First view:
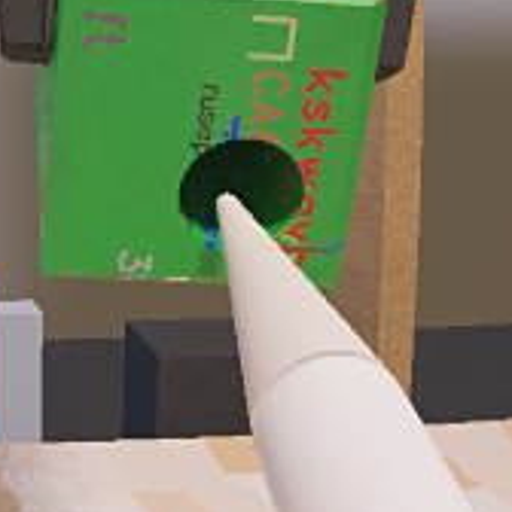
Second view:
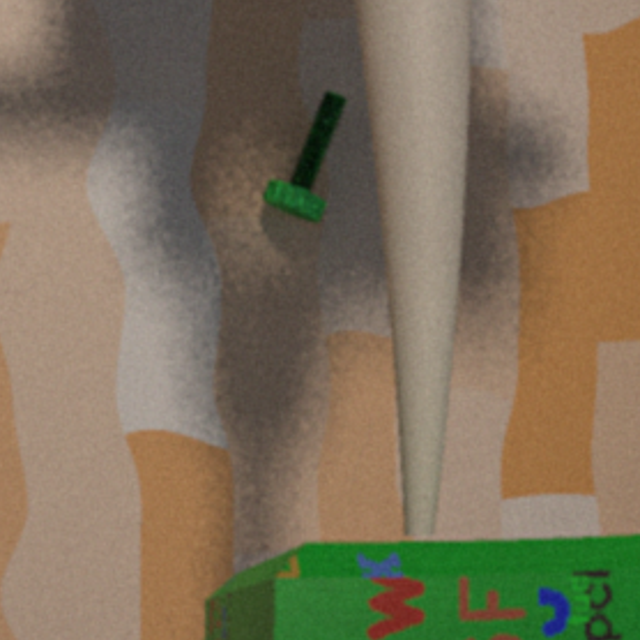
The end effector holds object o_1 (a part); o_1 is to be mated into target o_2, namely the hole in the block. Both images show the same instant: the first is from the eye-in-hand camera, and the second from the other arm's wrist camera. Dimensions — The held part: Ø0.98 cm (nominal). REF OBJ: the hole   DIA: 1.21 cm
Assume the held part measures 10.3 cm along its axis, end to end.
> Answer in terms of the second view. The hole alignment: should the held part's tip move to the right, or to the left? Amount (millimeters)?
Left, 1.7 mm
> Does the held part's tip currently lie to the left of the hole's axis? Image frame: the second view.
No
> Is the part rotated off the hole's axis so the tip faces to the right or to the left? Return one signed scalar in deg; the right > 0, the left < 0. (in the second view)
-3
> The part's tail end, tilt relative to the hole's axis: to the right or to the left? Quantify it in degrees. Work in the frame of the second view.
Right, 3°
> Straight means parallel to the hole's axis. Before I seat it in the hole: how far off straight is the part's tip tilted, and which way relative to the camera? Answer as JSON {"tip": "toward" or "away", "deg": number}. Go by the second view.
{"tip": "away", "deg": 9}
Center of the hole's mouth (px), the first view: (241, 196)
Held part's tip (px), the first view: (226, 204)
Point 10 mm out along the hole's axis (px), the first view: (257, 247)
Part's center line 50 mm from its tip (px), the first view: (347, 463)
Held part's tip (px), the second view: (419, 535)
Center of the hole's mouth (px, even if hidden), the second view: (393, 567)
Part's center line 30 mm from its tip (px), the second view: (418, 103)
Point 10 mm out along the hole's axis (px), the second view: (391, 420)
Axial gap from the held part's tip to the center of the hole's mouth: 2.1 mm
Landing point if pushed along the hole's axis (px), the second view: (419, 567)
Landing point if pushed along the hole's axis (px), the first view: (223, 194)
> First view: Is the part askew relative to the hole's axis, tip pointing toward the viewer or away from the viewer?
Away
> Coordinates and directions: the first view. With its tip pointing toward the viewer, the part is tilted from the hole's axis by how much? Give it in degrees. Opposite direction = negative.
-8
